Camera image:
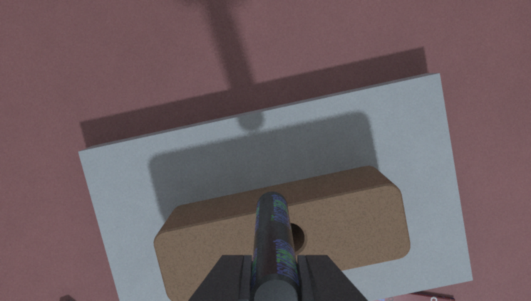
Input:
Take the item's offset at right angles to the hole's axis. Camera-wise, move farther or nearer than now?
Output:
Farther

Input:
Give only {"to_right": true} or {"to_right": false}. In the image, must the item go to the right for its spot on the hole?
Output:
{"to_right": true}

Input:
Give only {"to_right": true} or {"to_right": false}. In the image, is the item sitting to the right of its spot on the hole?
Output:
{"to_right": false}
